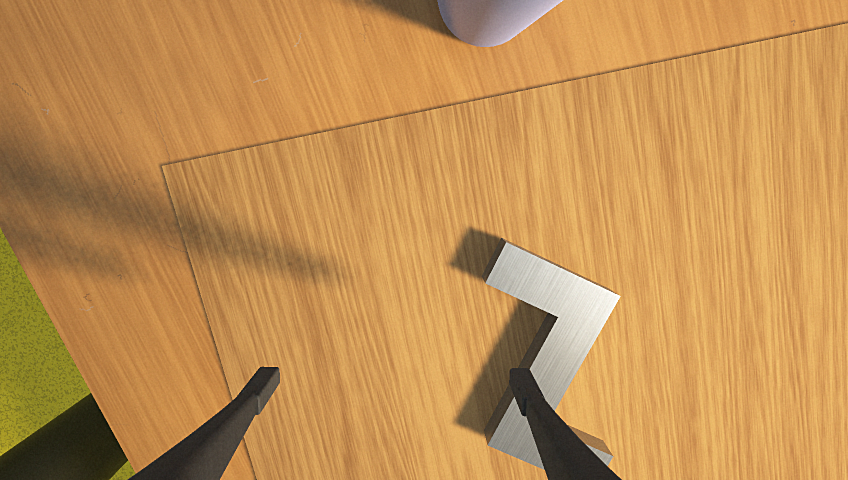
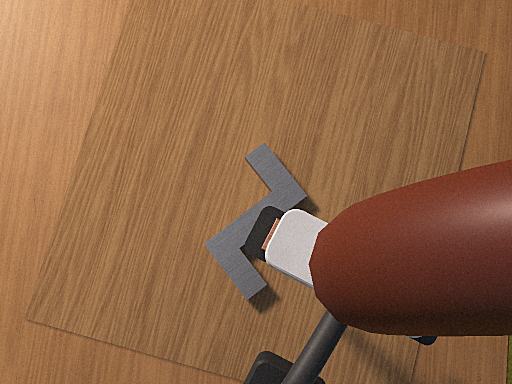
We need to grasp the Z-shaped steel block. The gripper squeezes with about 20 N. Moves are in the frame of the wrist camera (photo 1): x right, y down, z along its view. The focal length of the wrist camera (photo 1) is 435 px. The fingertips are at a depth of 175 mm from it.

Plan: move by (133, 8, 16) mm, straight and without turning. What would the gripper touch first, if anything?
Nothing
